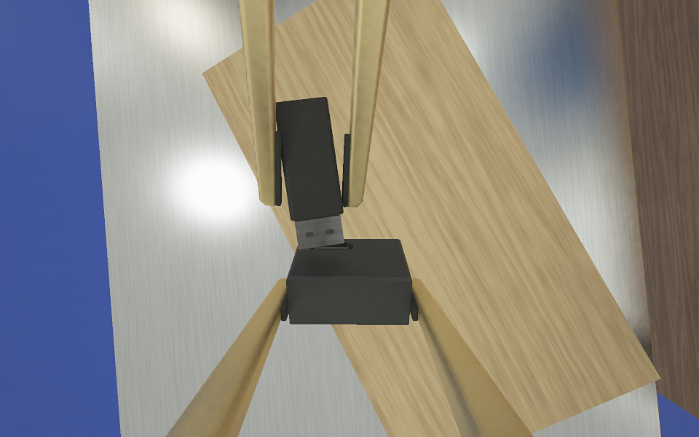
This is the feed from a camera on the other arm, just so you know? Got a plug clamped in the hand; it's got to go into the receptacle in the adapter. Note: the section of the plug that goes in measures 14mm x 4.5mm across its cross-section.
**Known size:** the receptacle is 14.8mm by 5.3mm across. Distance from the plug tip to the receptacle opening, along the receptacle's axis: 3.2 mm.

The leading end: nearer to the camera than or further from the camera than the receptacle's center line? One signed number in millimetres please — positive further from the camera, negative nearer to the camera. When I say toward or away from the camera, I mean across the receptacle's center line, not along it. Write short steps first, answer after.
Leading end at (321, 246), receptacle at (331, 245)
Gap along the axis ≈ 3.2 mm
Pushed straight in, it lands at (322, 255)
Its miss has a component of 9.2 px nearer to the camera
Scale that way ≈ 1.46 px/mm
Offset = 9.2 / 1.46 = 6.3 mm
So: -6.3
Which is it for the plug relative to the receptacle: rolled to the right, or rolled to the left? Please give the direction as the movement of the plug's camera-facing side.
Right
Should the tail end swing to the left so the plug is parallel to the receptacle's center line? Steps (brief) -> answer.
Leading end at (321, 246)
30 mm back along its center line: (307, 150)
If it were straight, that would be at (318, 149)
The difference has a component of 11.5 px to the left
At about 3.44 px/mm, that's 11.5 / 3.44 = 3.3 mm
Its tail end leans asin(3.3 / 30) = 6° that way, so its leading end points to the right
So: No
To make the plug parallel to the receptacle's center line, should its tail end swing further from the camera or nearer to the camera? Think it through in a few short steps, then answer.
If it were straight, the plug would be seen about 63° from end-on
It's seen about 84° from end-on
Its tail end leans 84 - 63 = 21° further from the camera, so its leading end points nearer to the camera
So: Nearer
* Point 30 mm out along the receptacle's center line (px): (328, 155)
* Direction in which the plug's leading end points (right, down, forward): [0.14, 0.99, 0.03]
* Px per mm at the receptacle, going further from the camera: 1.4
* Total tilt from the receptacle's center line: 22 degrees
